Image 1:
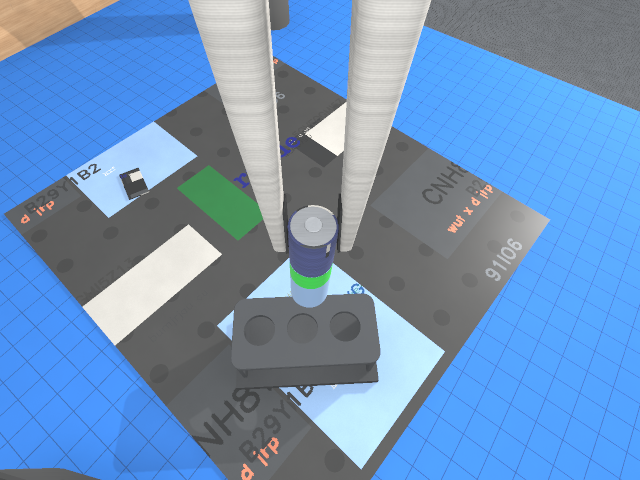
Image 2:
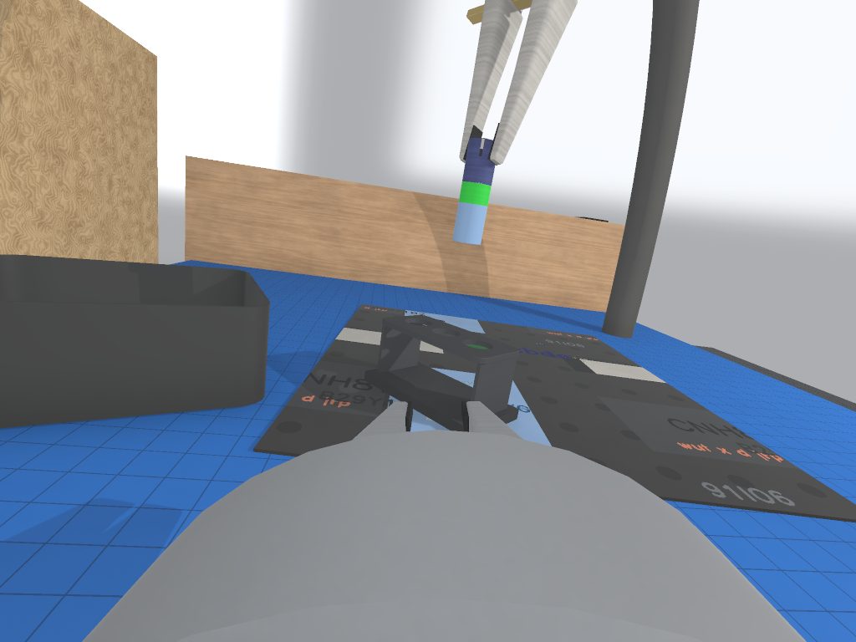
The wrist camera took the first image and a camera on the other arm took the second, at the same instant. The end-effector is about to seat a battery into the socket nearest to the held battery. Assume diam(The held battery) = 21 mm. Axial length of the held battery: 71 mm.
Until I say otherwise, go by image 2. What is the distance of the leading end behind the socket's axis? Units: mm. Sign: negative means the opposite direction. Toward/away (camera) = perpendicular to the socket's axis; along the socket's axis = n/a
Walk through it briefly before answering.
Image 2: leading end at (466, 242), socket at (446, 332)
Image 1: leading end at (309, 290), socket at (302, 328)
Let g be the gap along the axis, d the offset away from image 2's camera, and s the offset to the right in image 2
s ≈ 4.3 mm
In image 2 it looks 67.5 mm out along the axis: 0.97 g + 0.25 d = 67.5
In image 1 it looks 20.6 mm out along the axis: 0.3 g + 0.77 d + 0.56 s = 20.6
Solving: g = 70.6 mm, d = -3.9 mm
Answer: -3.9
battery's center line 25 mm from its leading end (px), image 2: (472, 207)
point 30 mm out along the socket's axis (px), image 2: (452, 294)
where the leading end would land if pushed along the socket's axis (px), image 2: (451, 334)
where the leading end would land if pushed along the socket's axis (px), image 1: (310, 327)
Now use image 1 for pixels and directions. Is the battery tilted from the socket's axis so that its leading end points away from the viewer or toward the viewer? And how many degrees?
1 degree away
